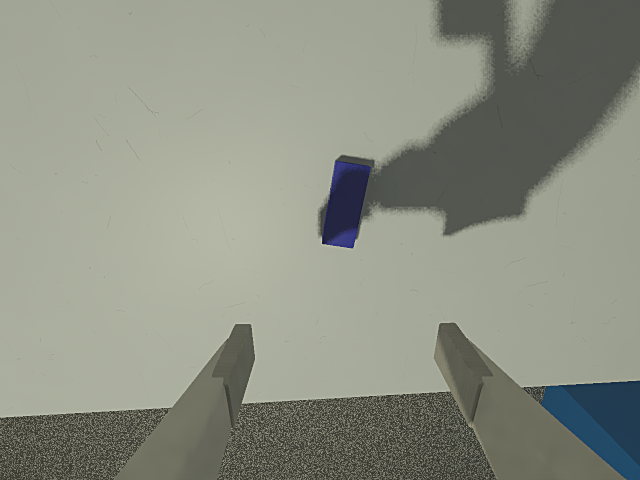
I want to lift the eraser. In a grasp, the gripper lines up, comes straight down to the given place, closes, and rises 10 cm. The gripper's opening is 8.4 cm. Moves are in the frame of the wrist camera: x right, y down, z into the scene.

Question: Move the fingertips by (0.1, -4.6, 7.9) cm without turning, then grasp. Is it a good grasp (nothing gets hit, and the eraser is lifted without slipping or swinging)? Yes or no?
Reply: Yes
